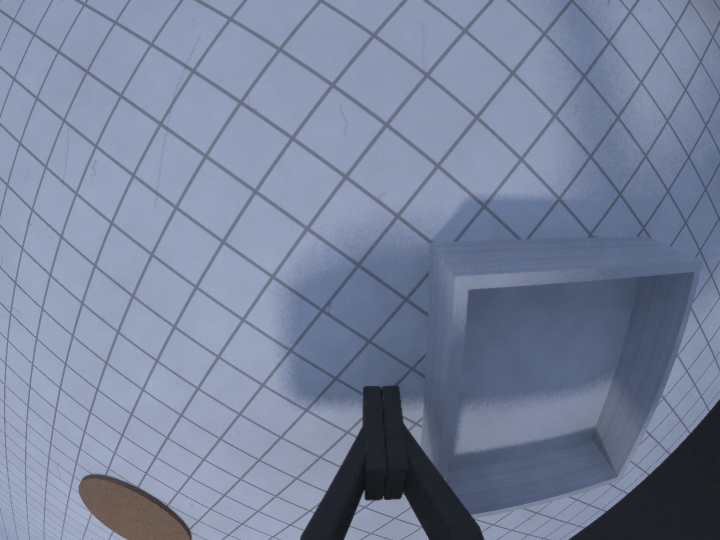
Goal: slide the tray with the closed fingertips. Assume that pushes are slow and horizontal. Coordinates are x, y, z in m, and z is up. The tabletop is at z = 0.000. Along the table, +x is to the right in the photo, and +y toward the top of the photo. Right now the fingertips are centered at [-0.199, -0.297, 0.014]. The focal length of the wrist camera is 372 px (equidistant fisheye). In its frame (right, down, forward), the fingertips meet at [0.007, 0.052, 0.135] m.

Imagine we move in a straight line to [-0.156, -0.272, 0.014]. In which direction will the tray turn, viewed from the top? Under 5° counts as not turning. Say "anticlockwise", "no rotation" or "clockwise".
clockwise

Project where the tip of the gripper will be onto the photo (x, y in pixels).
[499, 346]

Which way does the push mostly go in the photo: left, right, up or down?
right

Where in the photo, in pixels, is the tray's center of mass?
[547, 381]

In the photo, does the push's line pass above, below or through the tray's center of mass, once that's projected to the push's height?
Above it
